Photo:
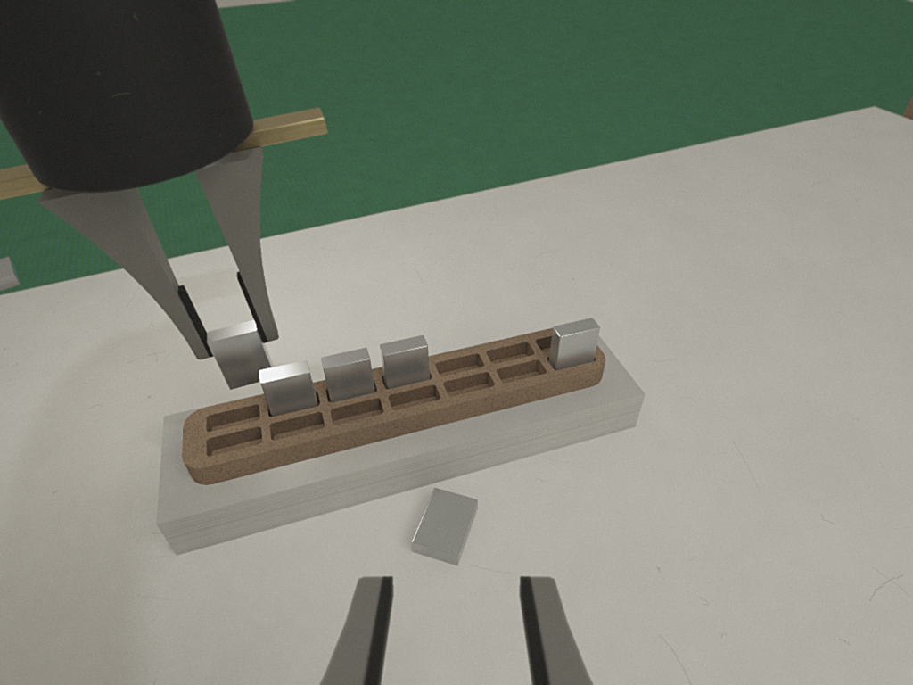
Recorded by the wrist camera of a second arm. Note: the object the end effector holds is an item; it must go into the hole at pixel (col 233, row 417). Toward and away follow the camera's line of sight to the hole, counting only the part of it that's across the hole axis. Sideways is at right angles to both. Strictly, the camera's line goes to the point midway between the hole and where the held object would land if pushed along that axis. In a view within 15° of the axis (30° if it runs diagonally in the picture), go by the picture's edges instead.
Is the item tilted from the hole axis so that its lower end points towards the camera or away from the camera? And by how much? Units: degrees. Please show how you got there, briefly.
If it were straight, the item would be seen about 48° from end-on
It's seen about 51° from end-on
Its back end leans 51 - 48 = 3° away from the camera, so its lower end points towards the camera
Final answer: 3° towards
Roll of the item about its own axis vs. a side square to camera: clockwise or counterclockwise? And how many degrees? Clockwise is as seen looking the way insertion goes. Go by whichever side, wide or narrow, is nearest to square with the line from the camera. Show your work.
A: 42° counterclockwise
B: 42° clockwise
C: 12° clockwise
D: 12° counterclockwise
Across its lower end, its midline runs from [229, 384] to [275, 371]
Square to the camera, that would run from [230, 387] to [274, 369]
So it's rolled about 12° clockwise
Final answer: C
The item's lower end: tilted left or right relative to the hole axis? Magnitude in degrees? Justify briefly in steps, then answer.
Lower end at [252, 378]
30 mm back along its center line: [231, 331]
If it were straight, that would be at [236, 331]
The difference has a component of 4.4 px left
At about 2.35 px/mm, that's 4.4 / 2.35 = 1.9 mm
Its back end leans asin(1.9 / 30) = 4° that way, so its lower end points right
Final answer: 4° right
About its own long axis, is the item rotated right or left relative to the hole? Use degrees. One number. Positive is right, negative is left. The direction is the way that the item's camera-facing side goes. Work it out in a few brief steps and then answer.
Across its lower end, its midline runs from [229, 384] to [275, 371]
Matched to the hole, that would run from [229, 384] to [275, 371]
So it's rolled about 0°
Final answer: 0
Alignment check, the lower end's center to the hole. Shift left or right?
left
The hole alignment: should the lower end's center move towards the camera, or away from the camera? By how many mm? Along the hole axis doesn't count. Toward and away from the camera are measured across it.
14.6 mm towards
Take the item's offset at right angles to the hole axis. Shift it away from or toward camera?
Toward
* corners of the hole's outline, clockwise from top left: [206, 415], [258, 403], [260, 419], [206, 432]
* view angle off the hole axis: 46°
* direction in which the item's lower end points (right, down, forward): [0.08, 0.75, 0.66]
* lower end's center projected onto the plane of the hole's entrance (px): [255, 387]
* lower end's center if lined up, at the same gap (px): [229, 408]
